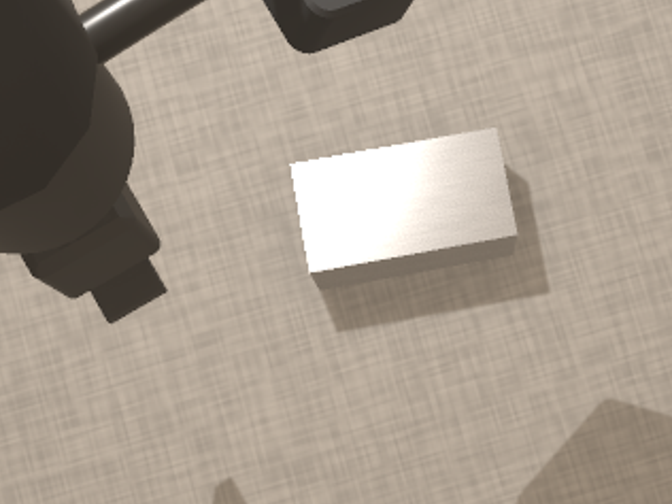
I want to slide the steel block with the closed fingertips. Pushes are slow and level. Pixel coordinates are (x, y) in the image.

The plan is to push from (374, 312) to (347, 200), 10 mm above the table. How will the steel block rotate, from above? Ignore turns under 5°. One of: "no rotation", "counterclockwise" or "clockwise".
clockwise
